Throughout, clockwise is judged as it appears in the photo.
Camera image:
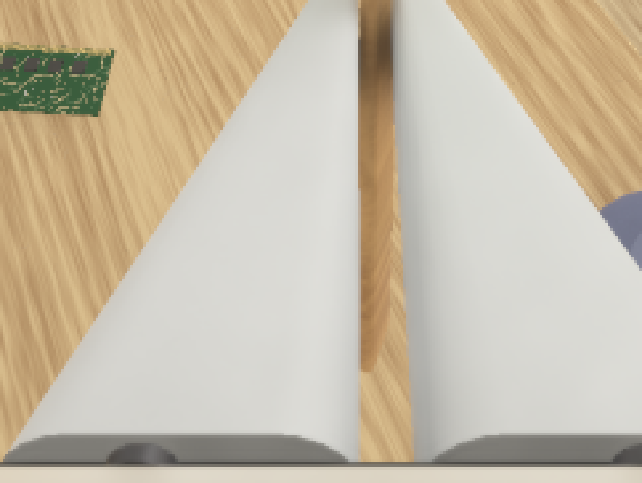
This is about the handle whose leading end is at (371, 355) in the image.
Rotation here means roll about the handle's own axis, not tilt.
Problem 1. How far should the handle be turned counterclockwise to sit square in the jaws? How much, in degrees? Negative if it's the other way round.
18
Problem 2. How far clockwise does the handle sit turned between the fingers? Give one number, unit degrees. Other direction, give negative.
18
